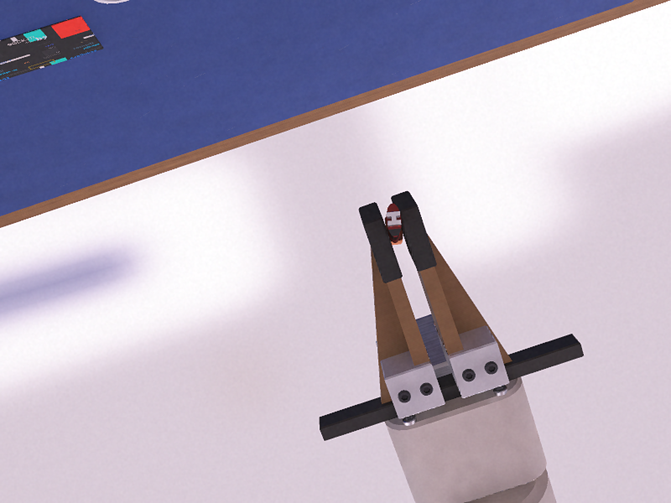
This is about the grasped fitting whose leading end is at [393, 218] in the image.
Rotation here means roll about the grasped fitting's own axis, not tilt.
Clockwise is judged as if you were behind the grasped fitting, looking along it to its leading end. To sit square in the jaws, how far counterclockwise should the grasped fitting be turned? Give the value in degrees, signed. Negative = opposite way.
-13

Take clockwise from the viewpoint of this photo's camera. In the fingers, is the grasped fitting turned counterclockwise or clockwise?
Clockwise
